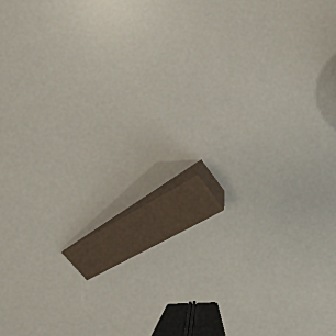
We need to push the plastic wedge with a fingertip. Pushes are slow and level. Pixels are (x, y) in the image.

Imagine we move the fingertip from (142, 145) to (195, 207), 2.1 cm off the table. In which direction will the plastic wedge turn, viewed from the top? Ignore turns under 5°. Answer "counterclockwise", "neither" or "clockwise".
clockwise
